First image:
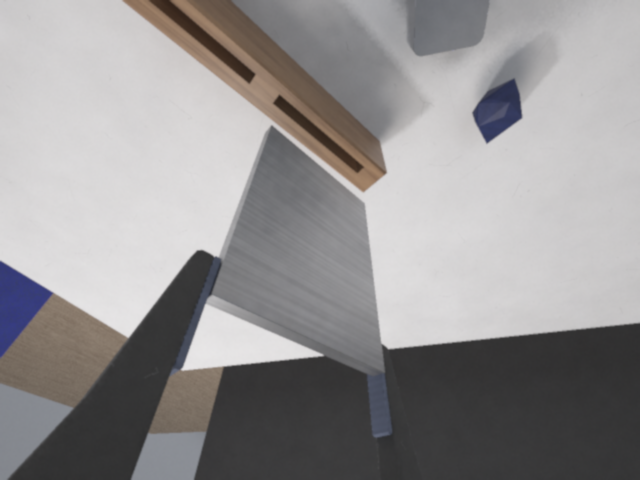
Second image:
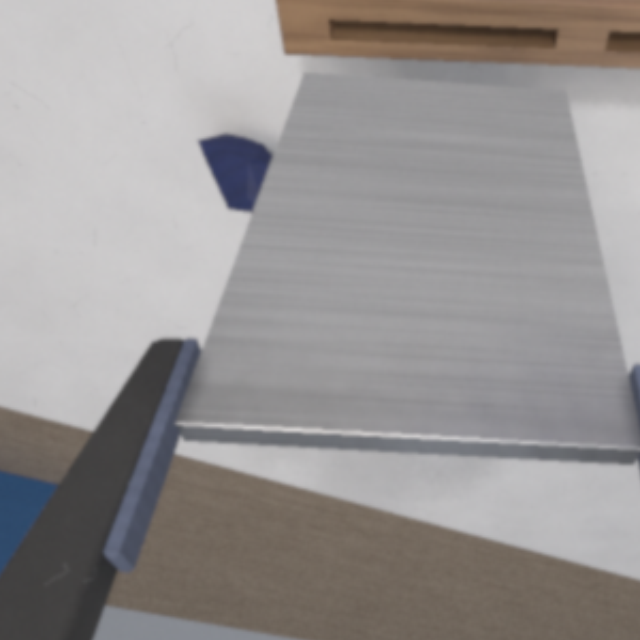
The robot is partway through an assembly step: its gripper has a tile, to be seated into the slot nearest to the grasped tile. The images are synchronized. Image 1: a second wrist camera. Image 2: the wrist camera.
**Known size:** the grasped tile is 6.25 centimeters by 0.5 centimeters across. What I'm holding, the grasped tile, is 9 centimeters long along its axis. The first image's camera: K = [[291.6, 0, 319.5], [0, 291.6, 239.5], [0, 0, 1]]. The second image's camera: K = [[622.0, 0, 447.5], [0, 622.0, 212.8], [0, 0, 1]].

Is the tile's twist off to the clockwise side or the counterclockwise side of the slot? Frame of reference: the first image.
clockwise

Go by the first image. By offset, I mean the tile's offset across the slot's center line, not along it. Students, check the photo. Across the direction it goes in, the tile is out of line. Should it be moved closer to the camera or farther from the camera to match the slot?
Closer
